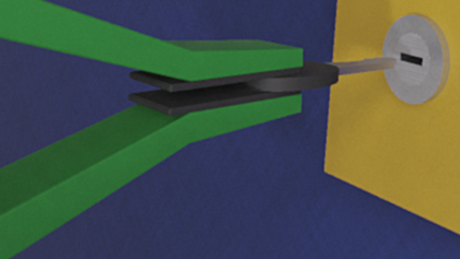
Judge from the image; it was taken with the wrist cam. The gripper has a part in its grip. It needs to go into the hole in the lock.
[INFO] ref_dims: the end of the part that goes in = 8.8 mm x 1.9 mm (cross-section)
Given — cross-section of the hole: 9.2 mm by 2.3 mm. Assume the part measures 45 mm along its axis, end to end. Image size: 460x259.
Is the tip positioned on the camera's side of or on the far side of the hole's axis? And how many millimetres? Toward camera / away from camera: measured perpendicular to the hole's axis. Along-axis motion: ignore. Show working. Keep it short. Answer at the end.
Tip at [392, 61], hole at [411, 59]
Gap along the axis ≈ 7.0 mm
Pushed straight in, it lands at [411, 59]
Its miss has a component of 0.2 px towards the camera
Scale that way ≈ 2.43 px/mm
Offset = 0.2 / 2.43 = 0.1 mm
So: Camera's side, 0.1 mm

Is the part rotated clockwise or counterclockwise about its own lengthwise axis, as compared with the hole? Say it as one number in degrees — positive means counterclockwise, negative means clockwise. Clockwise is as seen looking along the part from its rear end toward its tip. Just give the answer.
3

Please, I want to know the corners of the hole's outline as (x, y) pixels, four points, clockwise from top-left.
[400, 52], [423, 58], [422, 66], [400, 60]

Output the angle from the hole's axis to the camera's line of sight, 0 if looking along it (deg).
48°
